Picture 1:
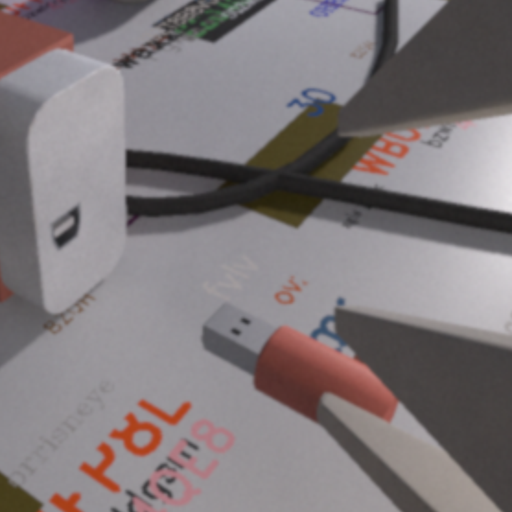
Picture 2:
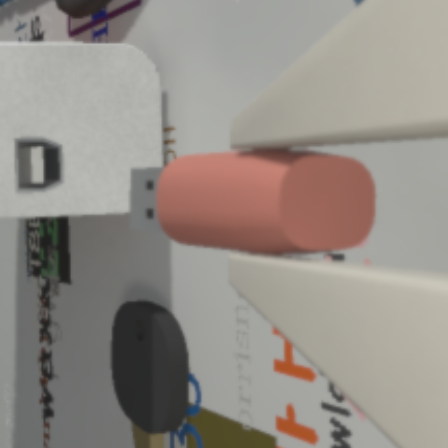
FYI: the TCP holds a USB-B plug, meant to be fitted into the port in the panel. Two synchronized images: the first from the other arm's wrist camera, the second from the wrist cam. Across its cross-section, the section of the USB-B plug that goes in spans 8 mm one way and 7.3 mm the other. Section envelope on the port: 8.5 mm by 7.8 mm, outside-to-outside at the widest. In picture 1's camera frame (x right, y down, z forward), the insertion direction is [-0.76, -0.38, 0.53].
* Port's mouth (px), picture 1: [66, 228]
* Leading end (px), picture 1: [212, 326]
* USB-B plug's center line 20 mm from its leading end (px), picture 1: [308, 377]
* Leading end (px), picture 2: [154, 199]
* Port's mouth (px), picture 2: [39, 164]
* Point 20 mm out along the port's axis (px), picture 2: [84, 161]
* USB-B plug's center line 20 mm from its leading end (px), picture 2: [241, 201]
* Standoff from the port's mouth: 42.1 mm
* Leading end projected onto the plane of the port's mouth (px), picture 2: [40, 196]
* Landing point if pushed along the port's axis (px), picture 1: [49, 241]

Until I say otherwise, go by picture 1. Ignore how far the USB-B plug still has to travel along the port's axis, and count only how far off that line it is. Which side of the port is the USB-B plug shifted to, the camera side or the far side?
The camera side, 3.7 mm.

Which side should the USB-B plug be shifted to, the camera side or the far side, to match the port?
The far side, 3.7 mm.

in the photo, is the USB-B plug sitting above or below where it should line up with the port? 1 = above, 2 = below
2

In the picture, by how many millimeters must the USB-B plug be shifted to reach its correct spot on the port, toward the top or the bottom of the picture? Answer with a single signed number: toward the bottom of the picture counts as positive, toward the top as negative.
-4.3 mm

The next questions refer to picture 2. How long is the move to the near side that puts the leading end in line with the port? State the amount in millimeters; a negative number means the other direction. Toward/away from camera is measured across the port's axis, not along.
0.0
